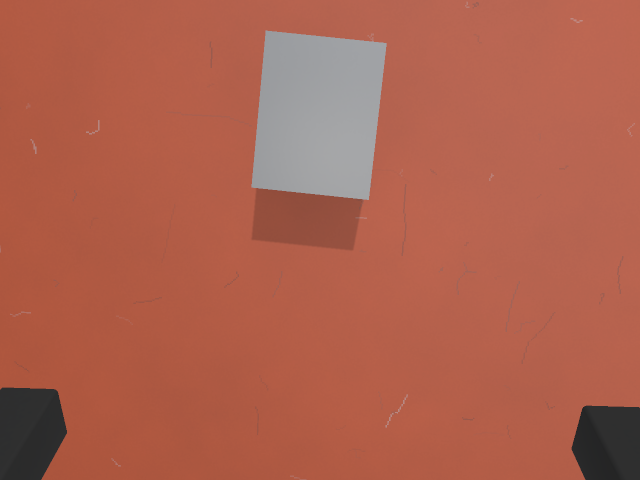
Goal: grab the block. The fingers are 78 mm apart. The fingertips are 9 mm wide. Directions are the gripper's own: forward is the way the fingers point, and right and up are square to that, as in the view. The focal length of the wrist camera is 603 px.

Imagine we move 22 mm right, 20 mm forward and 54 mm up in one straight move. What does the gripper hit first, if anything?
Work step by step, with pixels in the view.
Path of the gripper's tip: (317, 420) to (481, 34)
Height above the table: 134 mm to 134 mm
Nothing is in the way.
Answer: Nothing
